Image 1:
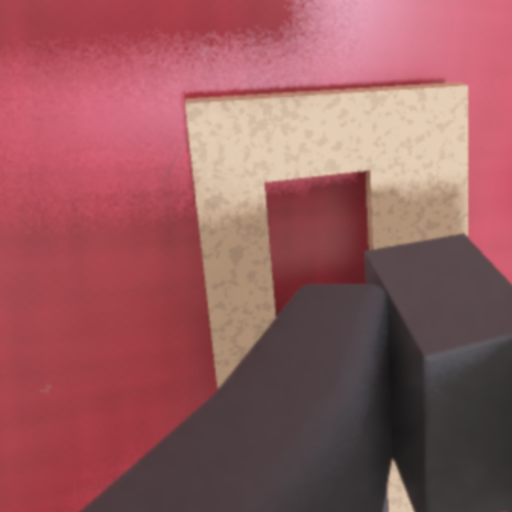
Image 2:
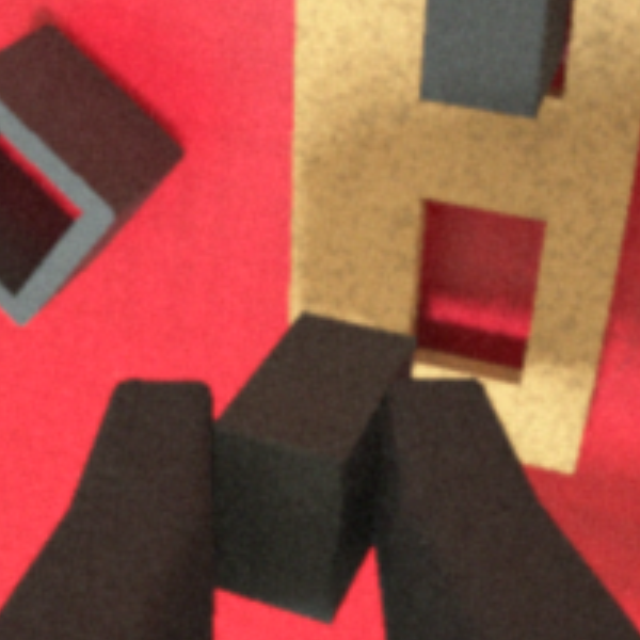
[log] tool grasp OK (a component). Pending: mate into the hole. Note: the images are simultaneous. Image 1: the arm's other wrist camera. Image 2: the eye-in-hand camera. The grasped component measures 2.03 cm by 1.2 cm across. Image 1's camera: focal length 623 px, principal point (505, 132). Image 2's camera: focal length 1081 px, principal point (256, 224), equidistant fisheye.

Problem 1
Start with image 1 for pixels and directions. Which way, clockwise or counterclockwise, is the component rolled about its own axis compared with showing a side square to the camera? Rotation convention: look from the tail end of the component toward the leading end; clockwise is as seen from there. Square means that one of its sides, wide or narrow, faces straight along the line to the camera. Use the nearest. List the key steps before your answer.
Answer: Across its leading end, its midline runs from (367, 328) to (462, 305)
Square to the camera, that would run from (372, 345) to (458, 288)
So it's rolled about 25° clockwise
Answer: clockwise

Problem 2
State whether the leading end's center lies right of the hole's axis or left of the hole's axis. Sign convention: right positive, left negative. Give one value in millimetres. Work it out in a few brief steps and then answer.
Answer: Leading end at (416, 316), hole at (323, 248)
Gap along the axis ≈ 25.0 mm
Pushed straight in, it lands at (369, 237)
Its miss has a component of 45.8 px right
Scale that way ≈ 6.79 px/mm
Offset = 45.8 / 6.79 = 6.7 mm
Answer: 6.7

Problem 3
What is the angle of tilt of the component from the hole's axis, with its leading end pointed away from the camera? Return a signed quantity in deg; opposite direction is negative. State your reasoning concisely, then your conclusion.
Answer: If it were straight, the component would be seen about 34° from end-on
It's seen about 37° from end-on
Its tail end leans 37 - 34 = 3° farther from the camera, so its leading end points closer to the camera
Answer: -3
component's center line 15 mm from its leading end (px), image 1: (463, 394)
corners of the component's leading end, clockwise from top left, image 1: (363, 249), (463, 231), (461, 374), (369, 400)
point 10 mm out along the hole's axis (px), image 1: (335, 277)
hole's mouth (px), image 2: (472, 295)
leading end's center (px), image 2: (353, 405)
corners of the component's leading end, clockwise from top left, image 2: (302, 308), (417, 335), (399, 493), (295, 465)
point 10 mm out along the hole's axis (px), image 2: (453, 338)
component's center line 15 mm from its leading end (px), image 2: (299, 491)
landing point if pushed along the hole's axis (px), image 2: (417, 288)
